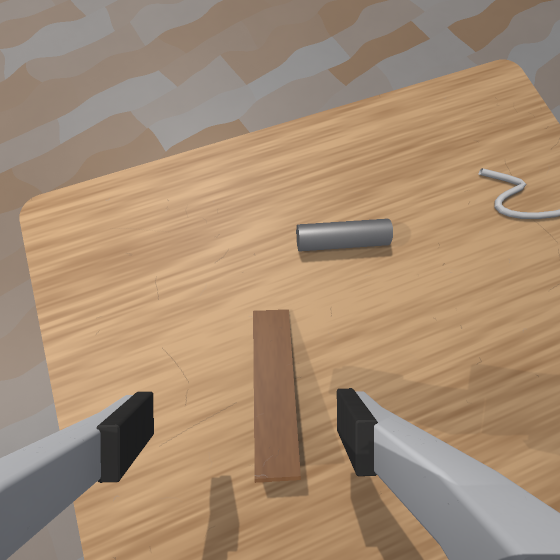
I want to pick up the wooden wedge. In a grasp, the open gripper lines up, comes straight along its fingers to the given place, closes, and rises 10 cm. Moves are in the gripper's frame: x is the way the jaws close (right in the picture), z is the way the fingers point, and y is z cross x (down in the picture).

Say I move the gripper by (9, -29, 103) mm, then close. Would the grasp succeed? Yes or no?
No

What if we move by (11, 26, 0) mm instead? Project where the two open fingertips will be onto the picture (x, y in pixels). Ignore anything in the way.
(181, 477) and (362, 473)

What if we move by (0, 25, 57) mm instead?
(190, 413) and (316, 411)

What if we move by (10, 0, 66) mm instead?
(209, 366) and (329, 365)

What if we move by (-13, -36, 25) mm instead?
(145, 317) and (298, 315)

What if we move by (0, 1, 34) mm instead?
(178, 385) and (322, 383)

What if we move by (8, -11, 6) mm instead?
(179, 381) and (353, 379)

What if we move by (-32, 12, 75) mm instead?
(147, 382) and (263, 381)
